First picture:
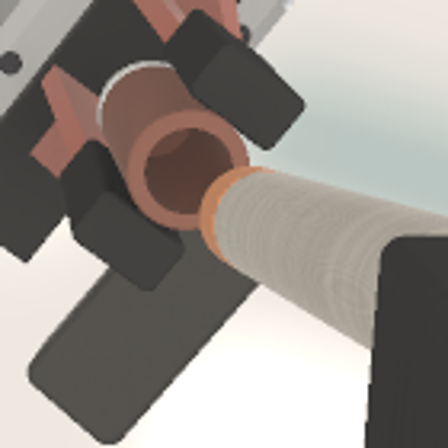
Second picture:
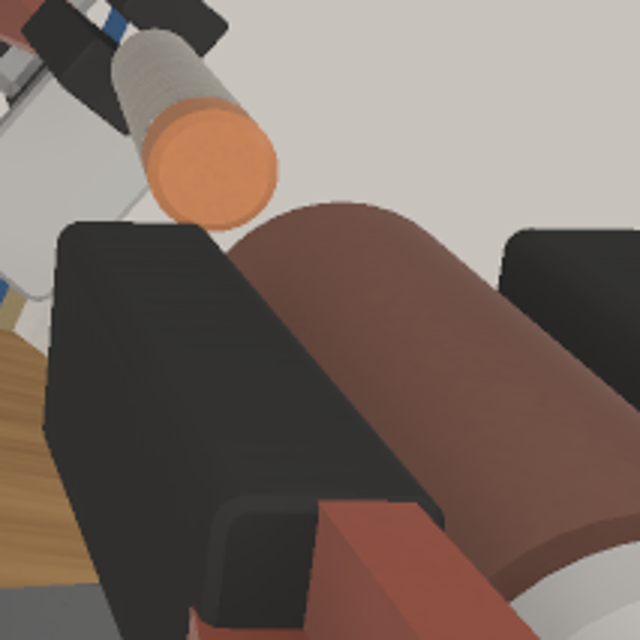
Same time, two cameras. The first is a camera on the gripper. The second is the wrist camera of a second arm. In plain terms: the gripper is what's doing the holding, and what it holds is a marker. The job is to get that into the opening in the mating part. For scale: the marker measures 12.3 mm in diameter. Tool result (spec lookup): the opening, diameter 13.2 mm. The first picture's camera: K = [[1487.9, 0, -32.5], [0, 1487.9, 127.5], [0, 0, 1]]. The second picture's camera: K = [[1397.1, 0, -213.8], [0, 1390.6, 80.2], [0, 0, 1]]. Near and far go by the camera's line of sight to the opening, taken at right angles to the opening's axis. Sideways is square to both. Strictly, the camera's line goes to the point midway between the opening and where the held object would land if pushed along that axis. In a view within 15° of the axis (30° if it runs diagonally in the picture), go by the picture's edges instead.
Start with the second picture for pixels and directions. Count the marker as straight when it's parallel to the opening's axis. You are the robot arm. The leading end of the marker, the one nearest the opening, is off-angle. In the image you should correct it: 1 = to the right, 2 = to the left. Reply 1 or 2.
1
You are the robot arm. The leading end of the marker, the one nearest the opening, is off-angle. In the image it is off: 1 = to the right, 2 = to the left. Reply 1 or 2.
2
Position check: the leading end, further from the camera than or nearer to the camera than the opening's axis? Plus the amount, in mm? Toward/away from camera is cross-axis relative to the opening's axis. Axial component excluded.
5.1 mm further
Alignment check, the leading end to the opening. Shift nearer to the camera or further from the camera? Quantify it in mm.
5.1 mm nearer
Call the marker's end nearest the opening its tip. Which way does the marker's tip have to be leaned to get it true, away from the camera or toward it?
Away
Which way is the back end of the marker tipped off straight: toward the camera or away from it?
The back end is tipped away from the camera.
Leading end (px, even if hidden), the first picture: (249, 216)
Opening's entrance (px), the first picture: (188, 171)
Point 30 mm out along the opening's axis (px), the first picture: (227, 230)
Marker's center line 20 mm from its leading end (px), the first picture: (290, 234)
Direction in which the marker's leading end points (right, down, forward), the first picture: [-0.03, -0.04, 1.00]
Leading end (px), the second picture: (213, 173)
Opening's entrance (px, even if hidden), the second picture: (326, 327)
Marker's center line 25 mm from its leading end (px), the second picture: (186, 126)
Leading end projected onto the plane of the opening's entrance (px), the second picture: (383, 370)
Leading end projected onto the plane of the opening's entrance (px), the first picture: (190, 137)
